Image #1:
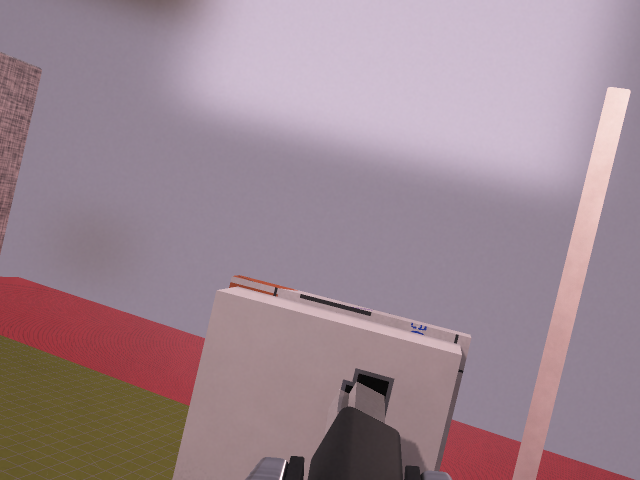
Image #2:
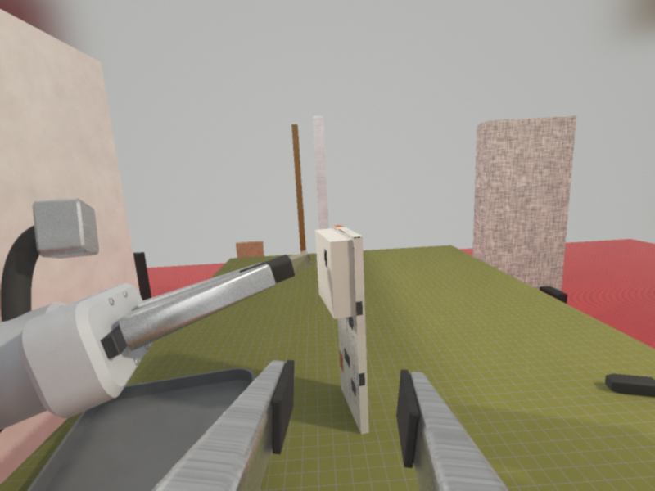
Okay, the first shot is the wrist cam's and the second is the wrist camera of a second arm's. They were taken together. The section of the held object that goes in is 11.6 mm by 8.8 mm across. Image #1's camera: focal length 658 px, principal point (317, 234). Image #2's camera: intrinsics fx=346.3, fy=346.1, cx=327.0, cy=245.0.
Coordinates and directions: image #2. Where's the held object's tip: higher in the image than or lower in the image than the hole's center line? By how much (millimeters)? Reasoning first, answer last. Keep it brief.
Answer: Tip at (308, 258), hole at (326, 258)
Gap along the axis ≈ 13.3 mm
Pushed straight in, it lands at (325, 256)
Its miss has a component of 2.0 px toward the top of the picture
Scale that way ≈ 1.28 px/mm
Offset = 2.0 / 1.28 = 1.6 mm
Final answer: 1.6 mm higher
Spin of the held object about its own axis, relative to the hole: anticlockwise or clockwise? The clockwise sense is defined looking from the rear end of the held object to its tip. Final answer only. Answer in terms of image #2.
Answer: Clockwise
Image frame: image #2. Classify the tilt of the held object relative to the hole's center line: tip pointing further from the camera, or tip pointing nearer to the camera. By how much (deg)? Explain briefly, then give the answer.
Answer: If it were straight, the held object would be seen about 82° from end-on
It's seen about 77° from end-on
Its rear end leans 82 - 77 = 5° nearer to the camera, so its tip points further from the camera
Final answer: 5 deg further
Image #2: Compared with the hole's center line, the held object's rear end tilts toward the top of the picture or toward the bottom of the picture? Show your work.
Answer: Tip at (308, 258)
20 mm back along its center line: (284, 267)
If it were straight, that would be at (282, 260)
The difference has a component of 6.7 px toward the bottom of the picture
At about 1.32 px/mm, that's 6.7 / 1.32 = 5.1 mm
Its rear end leans asin(5.1 / 20) = 15° that way, so its tip points toward the top of the picture
Final answer: Down
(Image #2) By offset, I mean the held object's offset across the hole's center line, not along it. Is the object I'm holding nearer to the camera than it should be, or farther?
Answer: It's farther than it should be.
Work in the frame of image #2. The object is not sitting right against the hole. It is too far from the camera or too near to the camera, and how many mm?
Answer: Too far from the camera, by 0.7 mm.
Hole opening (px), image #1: (367, 403)
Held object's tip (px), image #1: (357, 410)
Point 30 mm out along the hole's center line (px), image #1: (349, 439)
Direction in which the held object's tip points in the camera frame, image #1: [0.09, -0.23, 0.97]
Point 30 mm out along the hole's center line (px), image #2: (287, 262)
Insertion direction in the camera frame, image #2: [0.98, -0.09, 0.20]
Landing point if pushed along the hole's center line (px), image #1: (364, 396)
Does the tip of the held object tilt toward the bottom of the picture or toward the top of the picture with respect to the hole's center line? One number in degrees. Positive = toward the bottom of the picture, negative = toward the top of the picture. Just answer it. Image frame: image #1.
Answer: -15
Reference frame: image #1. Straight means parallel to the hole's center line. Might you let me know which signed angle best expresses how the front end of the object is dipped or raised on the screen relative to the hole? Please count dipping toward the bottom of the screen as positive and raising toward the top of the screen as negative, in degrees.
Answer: -15°
